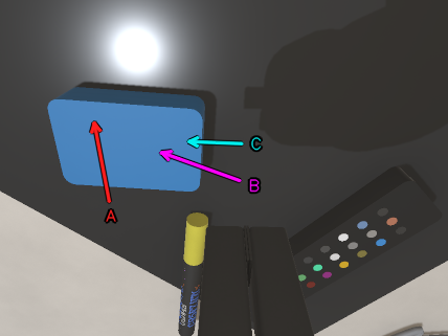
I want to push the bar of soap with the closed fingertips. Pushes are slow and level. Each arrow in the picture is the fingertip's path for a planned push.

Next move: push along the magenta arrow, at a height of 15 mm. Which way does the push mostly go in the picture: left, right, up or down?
left

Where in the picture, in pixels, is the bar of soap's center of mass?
(134, 140)

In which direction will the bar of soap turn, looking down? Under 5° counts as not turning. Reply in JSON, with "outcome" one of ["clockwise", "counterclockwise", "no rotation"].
{"outcome": "no rotation"}
